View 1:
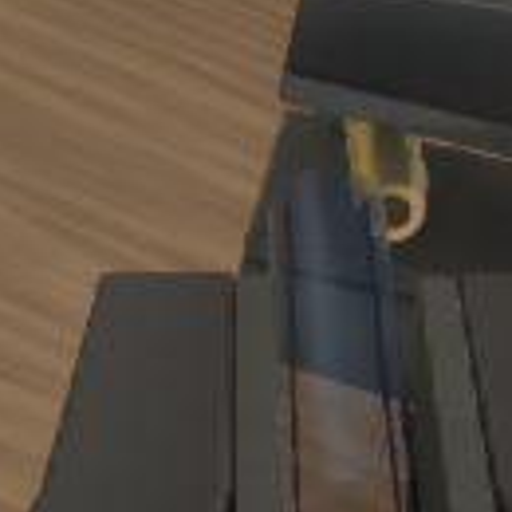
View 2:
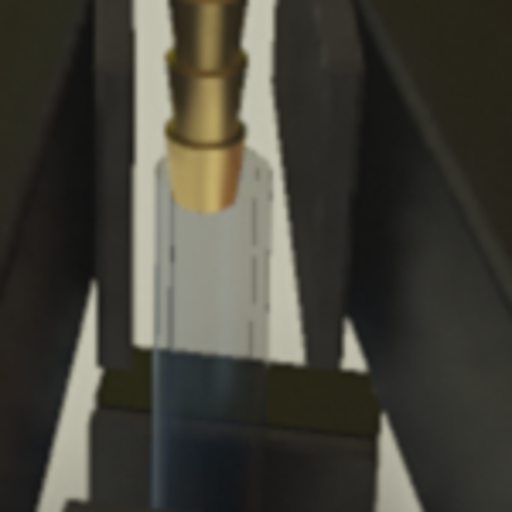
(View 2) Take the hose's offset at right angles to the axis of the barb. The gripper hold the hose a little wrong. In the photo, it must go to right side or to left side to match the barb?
Left side

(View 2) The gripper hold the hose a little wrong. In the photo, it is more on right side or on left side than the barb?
Right side

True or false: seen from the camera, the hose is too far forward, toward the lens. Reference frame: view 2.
False
